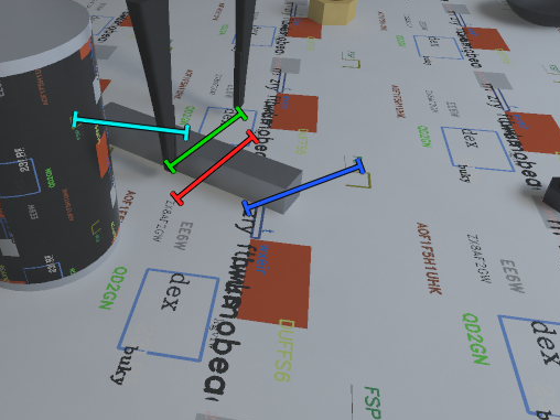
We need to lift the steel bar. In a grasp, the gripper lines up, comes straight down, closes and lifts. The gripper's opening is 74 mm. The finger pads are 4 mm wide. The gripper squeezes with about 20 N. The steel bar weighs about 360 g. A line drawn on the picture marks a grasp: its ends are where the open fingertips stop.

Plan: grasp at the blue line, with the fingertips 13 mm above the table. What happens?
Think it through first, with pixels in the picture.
Open fingertips: (246, 208) and (360, 165)
Way in: clear.
The fingers overlap it by 4 mm from their tips.
They only catch its edge, so the first finger pushes it aside.
Answer: A finger catches its edge, and pushes it aside.
